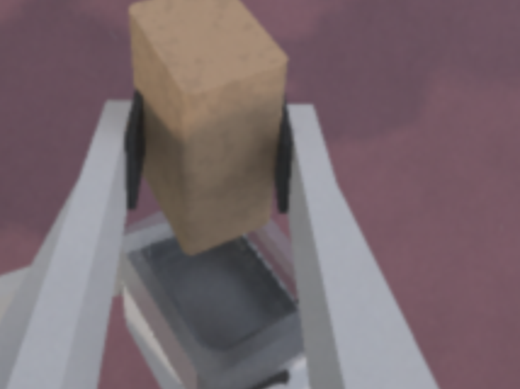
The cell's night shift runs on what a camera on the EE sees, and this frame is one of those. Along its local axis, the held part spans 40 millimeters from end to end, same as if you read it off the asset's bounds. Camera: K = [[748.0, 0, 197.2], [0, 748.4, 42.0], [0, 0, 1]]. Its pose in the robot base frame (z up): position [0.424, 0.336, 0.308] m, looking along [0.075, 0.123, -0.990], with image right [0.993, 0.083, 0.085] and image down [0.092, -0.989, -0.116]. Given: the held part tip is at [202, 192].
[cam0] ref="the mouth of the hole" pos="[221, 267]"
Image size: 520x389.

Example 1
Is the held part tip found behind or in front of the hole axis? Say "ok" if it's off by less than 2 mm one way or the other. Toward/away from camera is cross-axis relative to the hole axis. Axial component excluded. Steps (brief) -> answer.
Tip at [202, 192], hole at [221, 267]
Gap along the axis ≈ 15.0 mm
Pushed straight in, it lands at [202, 239]
Its miss has a component of 26.9 px away from the viewer
Scale that way ≈ 4.33 px/mm
Offset = 26.9 / 4.33 = 6.2 mm
So: behind

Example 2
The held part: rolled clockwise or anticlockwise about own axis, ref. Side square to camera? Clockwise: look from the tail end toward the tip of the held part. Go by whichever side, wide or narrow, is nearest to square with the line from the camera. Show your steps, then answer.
Across its tip, its midline runs from [160, 208] to [243, 177]
Square to the camera, that would run from [157, 192] to [248, 193]
So it's rolled about 26° anticlockwise
So: anticlockwise

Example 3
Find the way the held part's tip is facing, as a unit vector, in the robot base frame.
[0.11, -0.67, -0.73]

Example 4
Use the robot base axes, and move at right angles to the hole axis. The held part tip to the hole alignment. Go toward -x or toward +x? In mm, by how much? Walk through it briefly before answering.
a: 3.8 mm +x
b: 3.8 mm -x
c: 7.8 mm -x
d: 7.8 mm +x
Move to the right ≈ 4.1 mm, along [0.99, 0.05, 0.11]
Move away from the viewer ≈ -6.2 mm, along [0.04, 0.74, -0.67]
x: 4.1 × 0.99 + -6.2 × 0.04 = 3.8 mm
So: a

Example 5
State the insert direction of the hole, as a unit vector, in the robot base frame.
[0.11, -0.67, -0.73]

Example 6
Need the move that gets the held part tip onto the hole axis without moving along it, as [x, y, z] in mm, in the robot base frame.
[3.9, -4.4, 4.6]

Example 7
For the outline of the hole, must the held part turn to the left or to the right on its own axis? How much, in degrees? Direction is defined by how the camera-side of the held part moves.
5 deg right

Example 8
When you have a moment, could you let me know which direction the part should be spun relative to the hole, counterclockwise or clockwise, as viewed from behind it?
Counterclockwise

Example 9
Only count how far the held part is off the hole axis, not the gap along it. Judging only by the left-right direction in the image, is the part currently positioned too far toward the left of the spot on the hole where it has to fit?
Yes

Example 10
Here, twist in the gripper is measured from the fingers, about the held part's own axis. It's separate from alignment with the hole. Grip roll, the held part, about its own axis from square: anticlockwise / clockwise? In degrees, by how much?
27 deg anticlockwise
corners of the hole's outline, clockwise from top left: [141, 239], [230, 196], [308, 296], [211, 351]
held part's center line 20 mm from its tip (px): [203, 120]
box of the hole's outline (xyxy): [141, 196, 308, 351]
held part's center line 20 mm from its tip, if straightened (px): [203, 120]
